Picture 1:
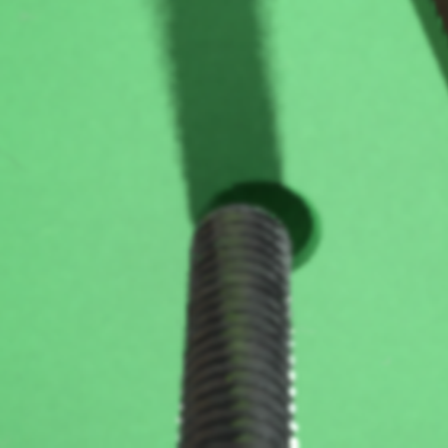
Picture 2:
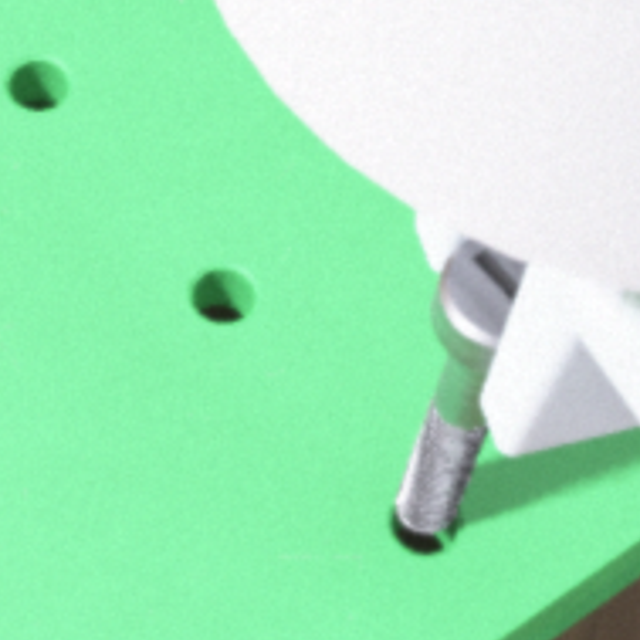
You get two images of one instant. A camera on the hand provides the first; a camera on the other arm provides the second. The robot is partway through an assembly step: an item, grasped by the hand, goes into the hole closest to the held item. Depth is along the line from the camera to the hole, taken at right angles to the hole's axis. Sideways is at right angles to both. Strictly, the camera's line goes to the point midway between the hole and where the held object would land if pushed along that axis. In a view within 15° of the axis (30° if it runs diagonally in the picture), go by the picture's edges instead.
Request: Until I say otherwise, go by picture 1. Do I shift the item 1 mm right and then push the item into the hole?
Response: Yes. It's already straight, so go ahead.
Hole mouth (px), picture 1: [259, 230]
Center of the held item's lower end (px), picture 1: [240, 243]
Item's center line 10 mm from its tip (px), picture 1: [237, 380]
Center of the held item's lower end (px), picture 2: [425, 507]
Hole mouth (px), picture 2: [425, 522]
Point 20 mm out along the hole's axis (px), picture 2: [458, 429]
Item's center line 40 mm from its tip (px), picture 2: [507, 292]
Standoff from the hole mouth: 1 mm
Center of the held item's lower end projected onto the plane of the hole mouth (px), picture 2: [423, 512]
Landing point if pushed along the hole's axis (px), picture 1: [240, 228]
